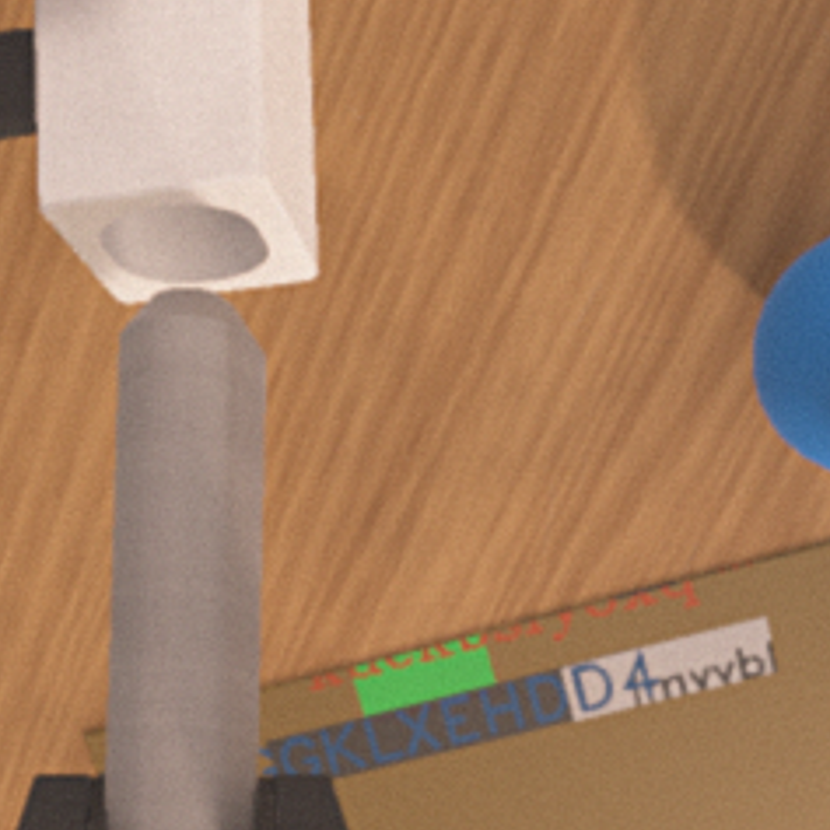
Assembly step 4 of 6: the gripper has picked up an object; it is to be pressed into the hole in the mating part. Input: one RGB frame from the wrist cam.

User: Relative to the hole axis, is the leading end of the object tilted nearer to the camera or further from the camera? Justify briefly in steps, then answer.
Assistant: If it were straight, the object would be seen about 70° from end-on
It's seen about 68° from end-on
Its rear end leans 70 - 68 = 2° nearer to the camera, so its leading end points further from the camera
Answer: Further
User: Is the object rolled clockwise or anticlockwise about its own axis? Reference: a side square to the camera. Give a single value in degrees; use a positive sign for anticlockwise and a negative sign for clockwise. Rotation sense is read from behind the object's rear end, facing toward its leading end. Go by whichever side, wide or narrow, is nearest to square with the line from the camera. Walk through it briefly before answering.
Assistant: Across its leading end, its midline runs from (160, 313) to (228, 301)
Square to the camera, that would run from (156, 306) to (231, 308)
So it's rolled about 26° anticlockwise
Answer: +26
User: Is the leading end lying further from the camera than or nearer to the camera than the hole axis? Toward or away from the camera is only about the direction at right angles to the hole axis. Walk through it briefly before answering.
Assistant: Leading end at (194, 307), hole at (185, 246)
Gap along the axis ≈ 11.5 mm
Pushed straight in, it lands at (190, 186)
Its miss has a component of 59.5 px nearer to the camera
Scale that way ≈ 4.2 px/mm
Offset = 59.5 / 4.2 = 14.2 mm
Answer: Nearer
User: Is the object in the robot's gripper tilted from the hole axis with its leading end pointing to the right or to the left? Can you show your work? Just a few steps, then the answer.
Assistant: Leading end at (194, 307)
30 mm back along its center line: (186, 627)
If it were straight, that would be at (204, 629)
The difference has a component of 17.9 px to the left
At about 11.06 px/mm, that's 17.9 / 11.06 = 1.6 mm
Its rear end leans asin(1.6 / 30) = 3° that way, so its leading end points to the right
Answer: Right
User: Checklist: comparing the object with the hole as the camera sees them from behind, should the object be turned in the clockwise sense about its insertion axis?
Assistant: Yes
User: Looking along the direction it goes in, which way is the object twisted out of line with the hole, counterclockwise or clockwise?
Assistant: It's twisted 10° counterclockwise out of line.
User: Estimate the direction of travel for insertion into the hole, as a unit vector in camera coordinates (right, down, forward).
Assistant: [-0.03, -1.00, 0.08]
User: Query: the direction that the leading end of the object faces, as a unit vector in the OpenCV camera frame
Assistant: [0.03, -0.99, 0.12]
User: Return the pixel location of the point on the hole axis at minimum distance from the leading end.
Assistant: (189, 358)
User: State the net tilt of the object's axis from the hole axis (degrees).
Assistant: 4 degrees
